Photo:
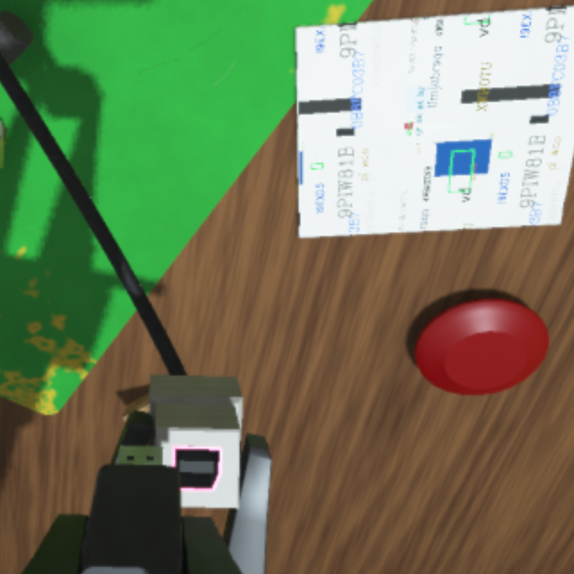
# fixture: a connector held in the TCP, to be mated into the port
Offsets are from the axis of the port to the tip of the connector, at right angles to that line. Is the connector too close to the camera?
Yes.

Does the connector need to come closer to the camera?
No.

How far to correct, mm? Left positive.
-10.4 mm

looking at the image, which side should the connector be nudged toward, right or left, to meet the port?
right

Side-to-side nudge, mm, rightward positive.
10.4 mm
